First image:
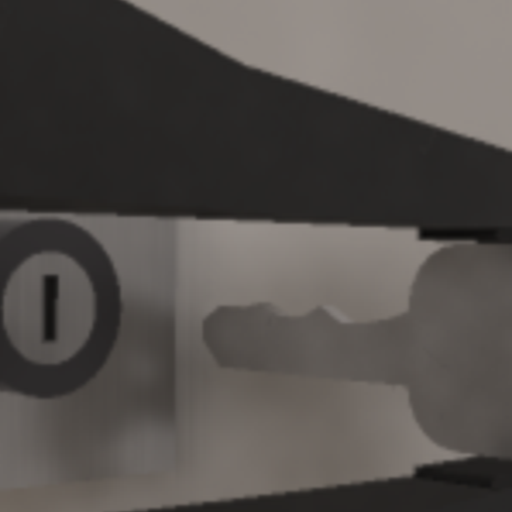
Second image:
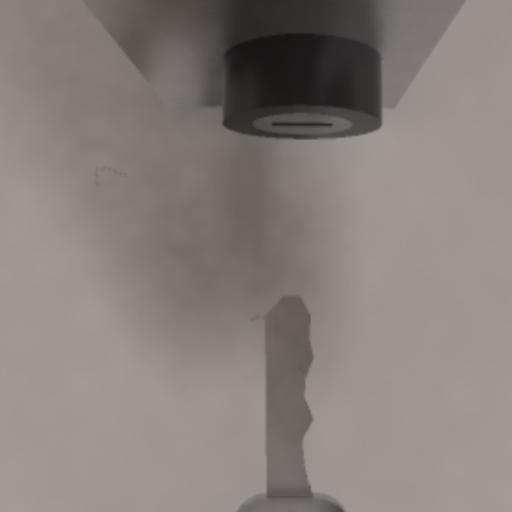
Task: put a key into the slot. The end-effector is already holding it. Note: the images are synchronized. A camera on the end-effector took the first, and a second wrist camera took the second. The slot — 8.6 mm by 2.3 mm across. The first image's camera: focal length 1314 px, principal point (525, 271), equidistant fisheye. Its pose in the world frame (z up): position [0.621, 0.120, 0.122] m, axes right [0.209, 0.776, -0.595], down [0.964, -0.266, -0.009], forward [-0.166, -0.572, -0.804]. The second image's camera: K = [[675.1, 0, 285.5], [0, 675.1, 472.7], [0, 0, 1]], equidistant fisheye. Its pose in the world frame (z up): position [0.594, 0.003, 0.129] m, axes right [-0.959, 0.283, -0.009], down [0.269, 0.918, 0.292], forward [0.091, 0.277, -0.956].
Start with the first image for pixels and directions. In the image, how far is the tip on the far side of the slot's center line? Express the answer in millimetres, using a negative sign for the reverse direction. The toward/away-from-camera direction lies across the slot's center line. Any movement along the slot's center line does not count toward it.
5.5

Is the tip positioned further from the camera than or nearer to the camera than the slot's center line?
Further

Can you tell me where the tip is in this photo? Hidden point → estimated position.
(209, 329)

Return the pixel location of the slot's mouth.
(49, 308)

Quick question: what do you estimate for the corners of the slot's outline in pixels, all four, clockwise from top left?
(42, 274), (57, 274), (56, 342), (41, 342)

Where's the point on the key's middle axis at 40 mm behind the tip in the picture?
(484, 348)

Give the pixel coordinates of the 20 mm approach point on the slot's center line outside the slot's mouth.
(143, 316)

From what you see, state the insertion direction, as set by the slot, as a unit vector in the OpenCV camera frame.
[-0.80, -0.02, 0.60]

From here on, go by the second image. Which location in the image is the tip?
(291, 295)

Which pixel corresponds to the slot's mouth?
(302, 124)

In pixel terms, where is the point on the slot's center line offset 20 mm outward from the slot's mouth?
(301, 259)

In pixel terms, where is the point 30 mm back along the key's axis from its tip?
(291, 485)

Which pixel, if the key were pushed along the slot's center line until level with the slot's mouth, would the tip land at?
(292, 131)

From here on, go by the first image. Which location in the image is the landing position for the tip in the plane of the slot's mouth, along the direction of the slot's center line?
(84, 318)

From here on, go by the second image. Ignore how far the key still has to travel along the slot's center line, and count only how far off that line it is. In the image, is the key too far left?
Yes

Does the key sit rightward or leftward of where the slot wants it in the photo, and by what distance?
Leftward, 1.4 mm
